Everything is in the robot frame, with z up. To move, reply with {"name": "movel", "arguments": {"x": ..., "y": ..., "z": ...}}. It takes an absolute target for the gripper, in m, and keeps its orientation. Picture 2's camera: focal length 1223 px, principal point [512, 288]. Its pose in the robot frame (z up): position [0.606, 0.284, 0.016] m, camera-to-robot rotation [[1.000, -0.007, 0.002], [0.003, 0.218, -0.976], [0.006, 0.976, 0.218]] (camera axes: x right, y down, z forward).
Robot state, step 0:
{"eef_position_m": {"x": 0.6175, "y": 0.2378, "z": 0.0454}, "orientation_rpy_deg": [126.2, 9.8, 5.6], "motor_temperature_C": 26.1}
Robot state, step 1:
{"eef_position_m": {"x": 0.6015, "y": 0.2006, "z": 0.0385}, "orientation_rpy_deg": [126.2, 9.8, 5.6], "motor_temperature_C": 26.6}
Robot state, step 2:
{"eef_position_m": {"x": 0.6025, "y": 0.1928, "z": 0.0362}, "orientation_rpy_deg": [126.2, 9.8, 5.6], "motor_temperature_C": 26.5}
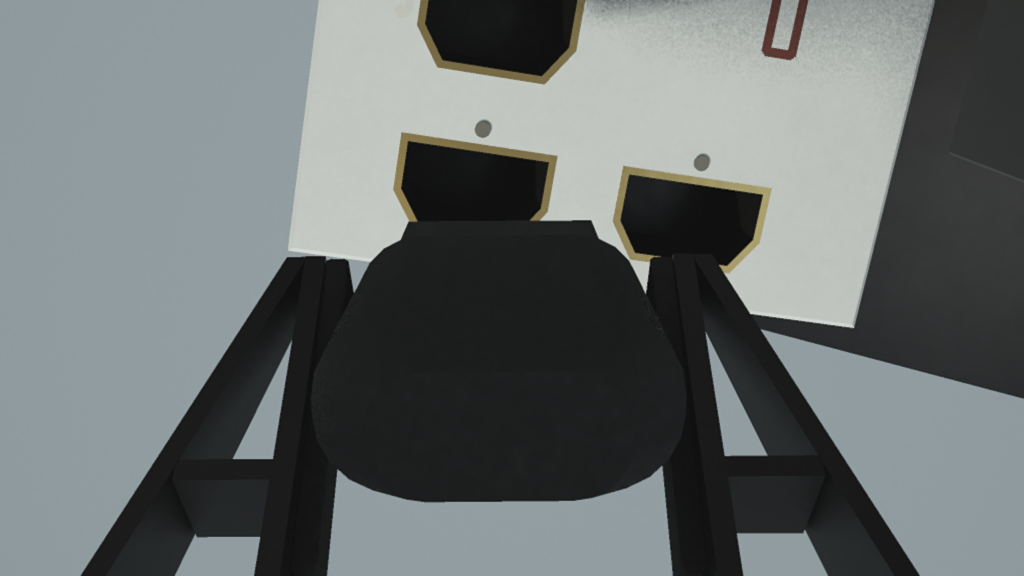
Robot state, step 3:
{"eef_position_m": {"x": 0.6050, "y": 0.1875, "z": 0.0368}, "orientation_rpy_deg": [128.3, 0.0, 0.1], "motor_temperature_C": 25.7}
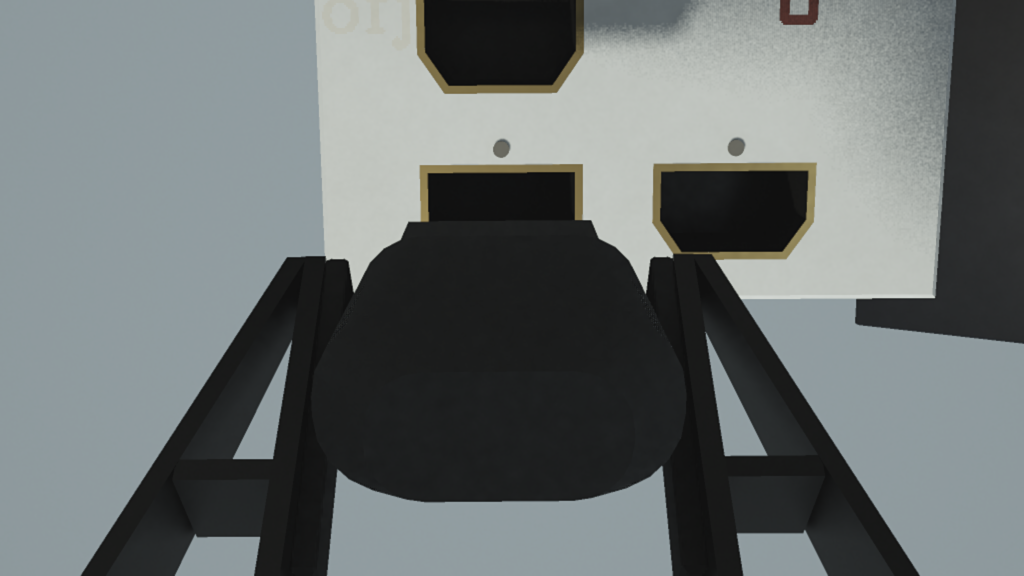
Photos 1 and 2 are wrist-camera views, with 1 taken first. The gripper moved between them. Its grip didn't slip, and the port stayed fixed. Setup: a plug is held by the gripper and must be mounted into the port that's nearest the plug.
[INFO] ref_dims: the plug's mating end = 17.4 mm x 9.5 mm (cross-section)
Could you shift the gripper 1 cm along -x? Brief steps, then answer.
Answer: Now at {"x": 0.6050, "y": 0.1875, "z": 0.0368}
Move by {"x": -0.0100, "y": 0.0000, "z": 0.0000}
x: 0.6050 - 0.0100 = 0.5950
y: 0.1875 + 0.0000 = 0.1875
z: 0.0368 + 0.0000 = 0.0368
Answer: {"name": "movel", "arguments": {"x": 0.5950, "y": 0.1875, "z": 0.0368}}
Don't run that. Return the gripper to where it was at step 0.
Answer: {"name": "movel", "arguments": {"x": 0.6175, "y": 0.2378, "z": 0.0454}}
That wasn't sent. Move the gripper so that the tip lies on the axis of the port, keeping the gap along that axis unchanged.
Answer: {"name": "movel", "arguments": {"x": 0.6050, "y": 0.1875, "z": 0.0367}}
